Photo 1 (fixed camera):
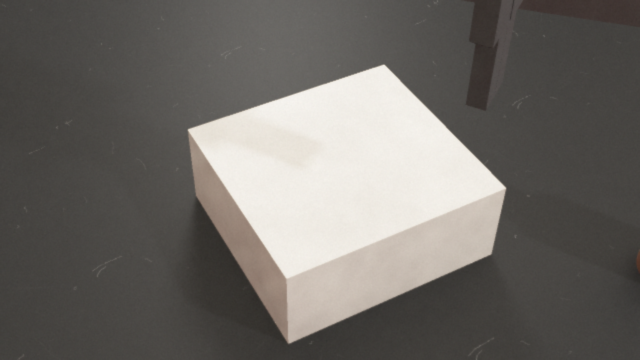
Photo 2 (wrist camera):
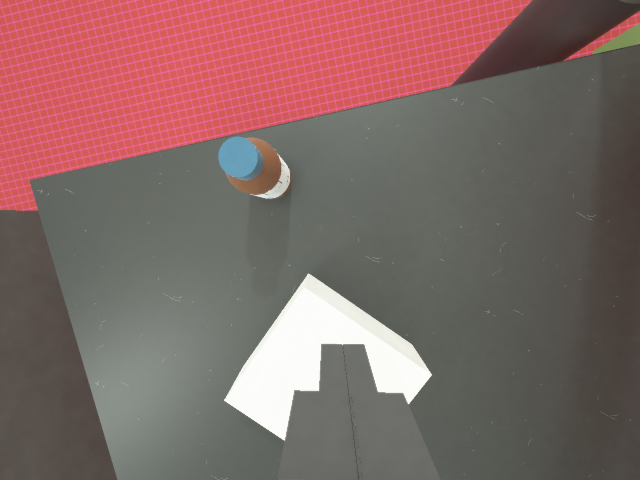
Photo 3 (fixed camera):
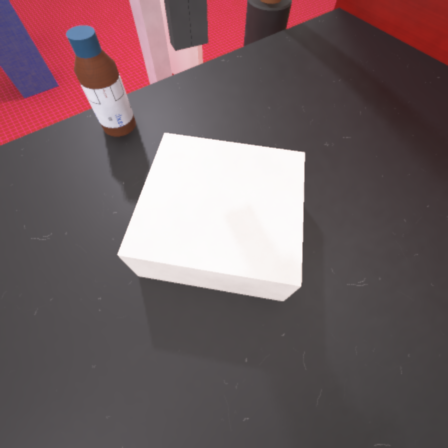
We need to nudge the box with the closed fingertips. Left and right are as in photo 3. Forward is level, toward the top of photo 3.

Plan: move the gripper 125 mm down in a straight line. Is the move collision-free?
No.
